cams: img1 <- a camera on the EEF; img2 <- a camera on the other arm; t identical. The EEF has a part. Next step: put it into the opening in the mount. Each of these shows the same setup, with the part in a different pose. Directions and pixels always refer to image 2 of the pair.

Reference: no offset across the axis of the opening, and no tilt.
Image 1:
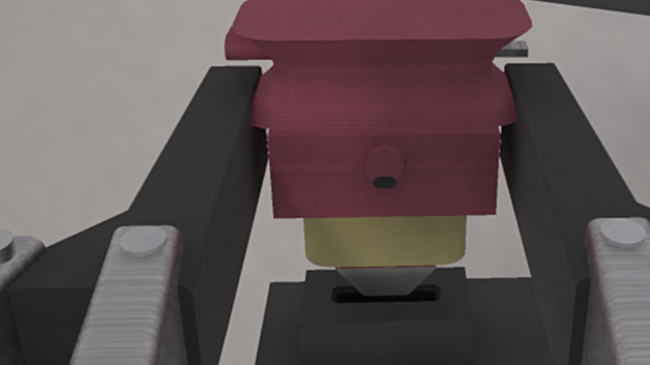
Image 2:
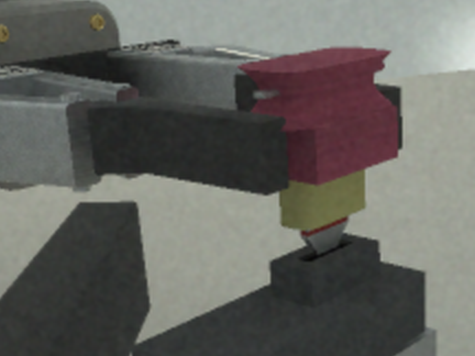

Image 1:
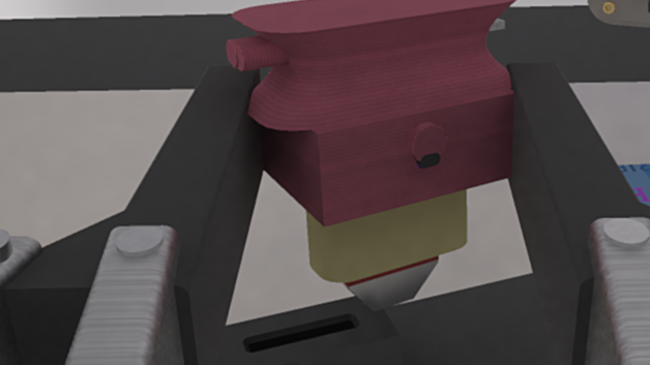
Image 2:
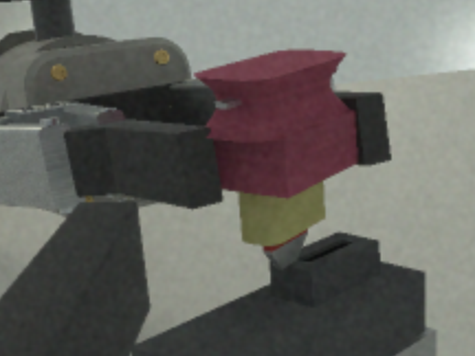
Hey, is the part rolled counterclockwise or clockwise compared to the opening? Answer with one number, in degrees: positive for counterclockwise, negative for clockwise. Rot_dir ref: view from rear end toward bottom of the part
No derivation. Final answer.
9

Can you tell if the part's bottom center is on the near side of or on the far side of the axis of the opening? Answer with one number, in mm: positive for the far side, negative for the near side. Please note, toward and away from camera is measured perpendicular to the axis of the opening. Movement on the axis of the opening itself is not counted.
-11.7

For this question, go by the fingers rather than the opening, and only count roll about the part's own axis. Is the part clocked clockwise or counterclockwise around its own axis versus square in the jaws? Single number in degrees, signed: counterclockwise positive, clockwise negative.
27
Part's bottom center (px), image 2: (287, 264)
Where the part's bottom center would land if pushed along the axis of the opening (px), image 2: (287, 268)
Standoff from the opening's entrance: 1.1 mm

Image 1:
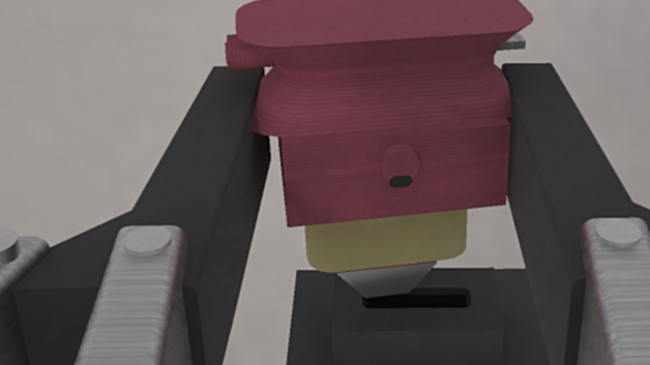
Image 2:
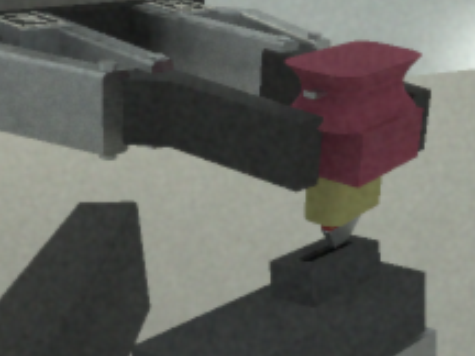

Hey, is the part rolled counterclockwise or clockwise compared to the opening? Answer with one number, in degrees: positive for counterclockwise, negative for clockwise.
9

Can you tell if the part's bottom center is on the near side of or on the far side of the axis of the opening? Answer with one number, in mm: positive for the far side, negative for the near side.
3.6

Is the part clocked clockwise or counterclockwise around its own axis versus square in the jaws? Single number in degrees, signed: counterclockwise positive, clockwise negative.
9
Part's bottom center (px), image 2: (339, 242)
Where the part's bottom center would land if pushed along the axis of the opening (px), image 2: (339, 245)
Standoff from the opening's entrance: 0.8 mm

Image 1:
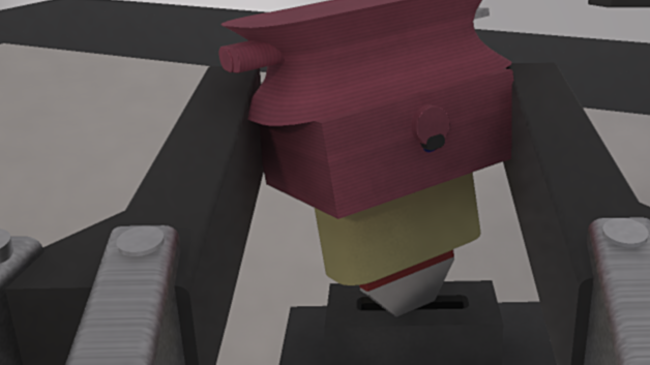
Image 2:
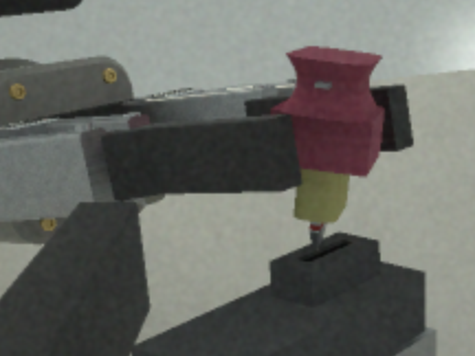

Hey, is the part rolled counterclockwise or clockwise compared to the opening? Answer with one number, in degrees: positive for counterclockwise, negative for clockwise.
31

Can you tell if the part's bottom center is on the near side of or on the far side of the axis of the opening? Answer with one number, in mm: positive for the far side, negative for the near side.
1.9

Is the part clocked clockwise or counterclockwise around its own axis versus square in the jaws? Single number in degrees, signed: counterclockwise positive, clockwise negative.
31
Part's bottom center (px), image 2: (317, 245)
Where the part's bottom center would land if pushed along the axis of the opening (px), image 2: (317, 248)
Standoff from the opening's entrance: 0.8 mm
